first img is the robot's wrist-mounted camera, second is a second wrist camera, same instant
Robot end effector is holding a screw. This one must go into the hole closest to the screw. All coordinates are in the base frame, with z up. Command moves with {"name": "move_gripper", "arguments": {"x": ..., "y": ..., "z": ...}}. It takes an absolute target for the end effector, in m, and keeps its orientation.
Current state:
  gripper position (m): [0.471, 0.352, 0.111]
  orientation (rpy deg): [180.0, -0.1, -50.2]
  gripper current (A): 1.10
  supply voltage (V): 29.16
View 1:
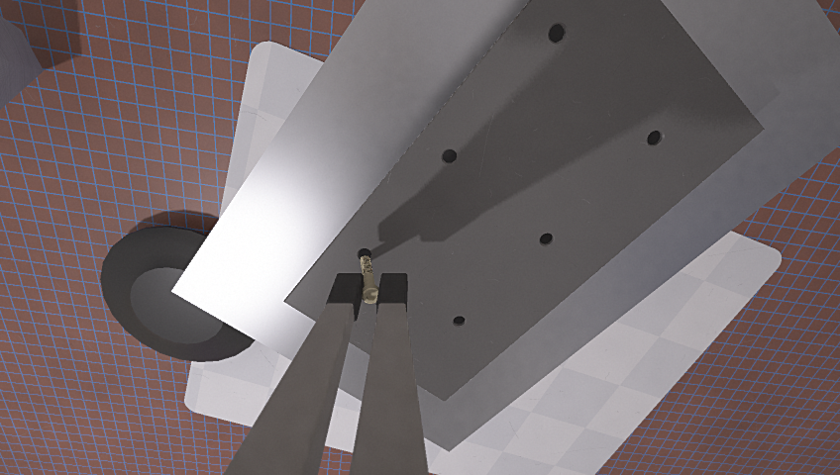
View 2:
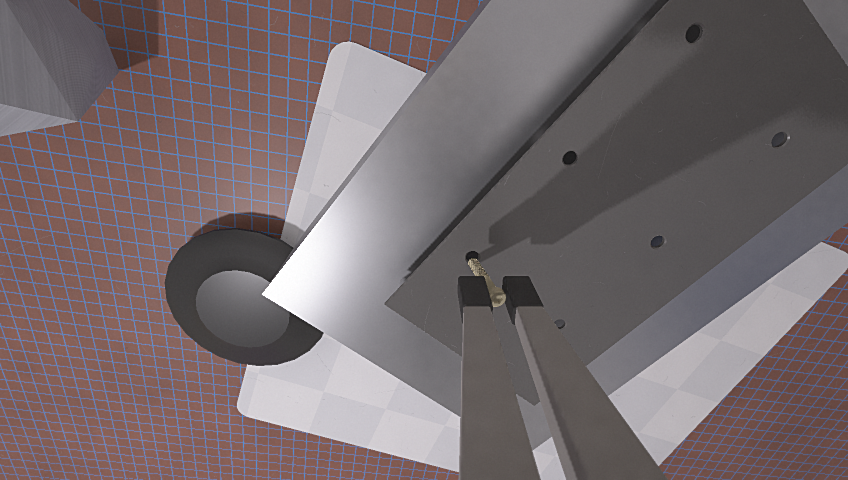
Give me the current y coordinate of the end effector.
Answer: 0.352 m
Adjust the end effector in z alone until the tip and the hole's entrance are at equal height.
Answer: {"name": "move_gripper", "arguments": {"x": 0.471, "y": 0.352, "z": 0.110}}
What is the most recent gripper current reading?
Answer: 1.10 A
